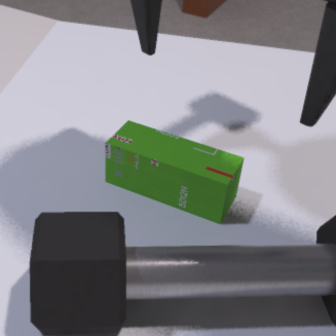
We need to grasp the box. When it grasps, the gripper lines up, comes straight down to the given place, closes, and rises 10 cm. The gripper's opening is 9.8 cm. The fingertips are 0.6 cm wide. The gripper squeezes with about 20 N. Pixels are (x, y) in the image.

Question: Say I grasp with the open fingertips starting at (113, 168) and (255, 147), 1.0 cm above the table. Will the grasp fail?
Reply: Yes.
